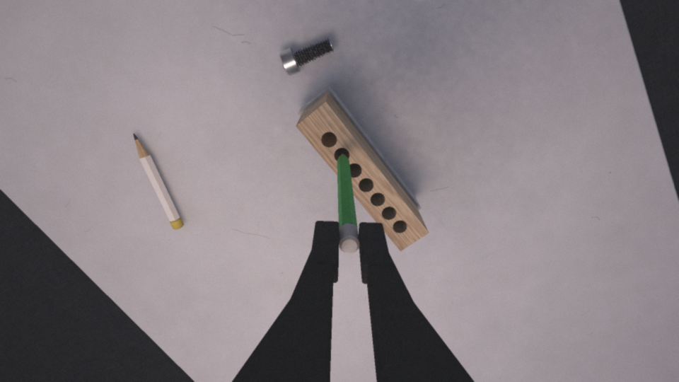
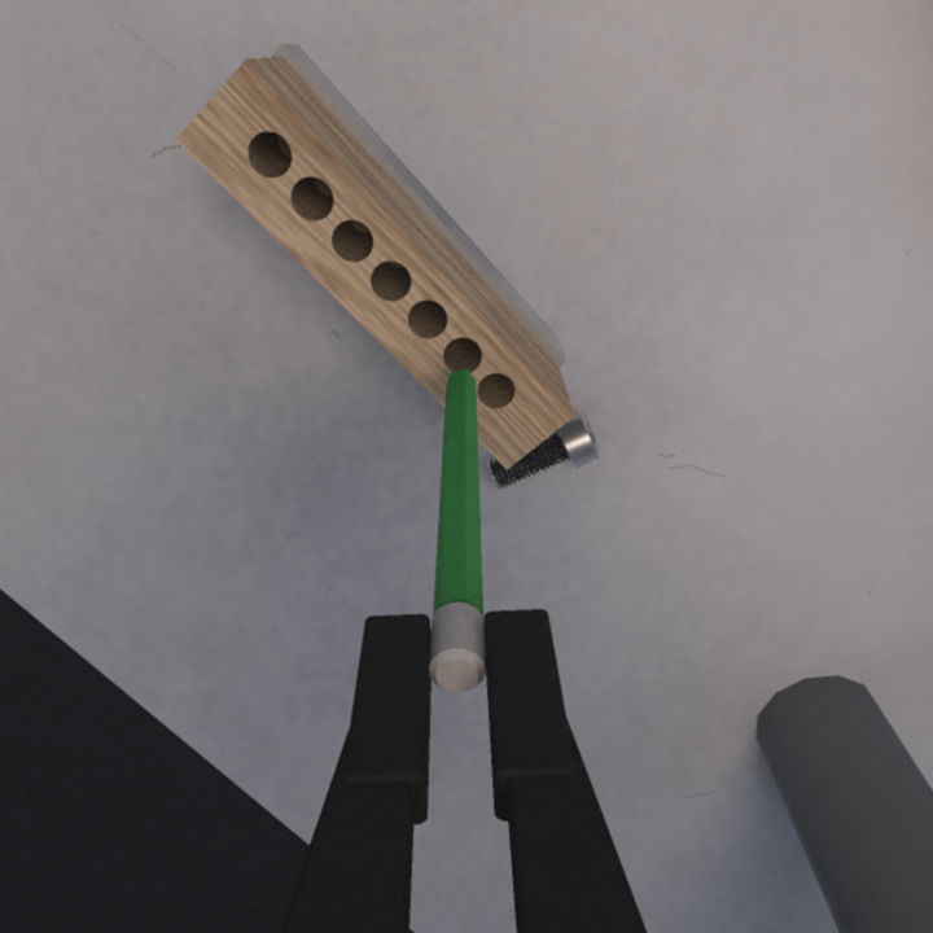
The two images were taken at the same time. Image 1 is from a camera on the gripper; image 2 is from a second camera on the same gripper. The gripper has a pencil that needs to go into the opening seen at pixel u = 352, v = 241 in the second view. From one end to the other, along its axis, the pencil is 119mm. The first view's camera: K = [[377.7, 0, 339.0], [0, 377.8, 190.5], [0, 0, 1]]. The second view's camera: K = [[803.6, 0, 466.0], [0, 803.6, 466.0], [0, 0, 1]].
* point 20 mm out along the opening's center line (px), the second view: [342, 260]
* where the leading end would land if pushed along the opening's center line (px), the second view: [461, 360]
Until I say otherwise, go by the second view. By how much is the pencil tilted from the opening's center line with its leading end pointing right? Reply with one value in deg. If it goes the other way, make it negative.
0.7
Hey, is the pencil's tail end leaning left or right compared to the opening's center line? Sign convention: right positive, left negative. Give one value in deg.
-0.7
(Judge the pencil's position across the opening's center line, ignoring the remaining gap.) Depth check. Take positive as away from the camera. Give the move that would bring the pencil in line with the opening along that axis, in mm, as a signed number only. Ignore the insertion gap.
-25.3
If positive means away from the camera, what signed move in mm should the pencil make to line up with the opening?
-25.3 mm
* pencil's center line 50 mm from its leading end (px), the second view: [460, 445]
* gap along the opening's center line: 1.2 mm
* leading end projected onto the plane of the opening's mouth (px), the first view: [342, 153]
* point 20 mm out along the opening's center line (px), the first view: [380, 211]
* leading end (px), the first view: [342, 154]
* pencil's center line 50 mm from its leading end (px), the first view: [344, 180]
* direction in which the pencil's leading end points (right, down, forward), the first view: [-0.01, -0.37, 0.93]
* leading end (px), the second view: [461, 362]
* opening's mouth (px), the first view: [377, 199]
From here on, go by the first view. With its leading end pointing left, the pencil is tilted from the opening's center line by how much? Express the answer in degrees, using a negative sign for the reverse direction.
0.7
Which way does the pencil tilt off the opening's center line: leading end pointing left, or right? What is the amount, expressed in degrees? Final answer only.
left, 0.7°
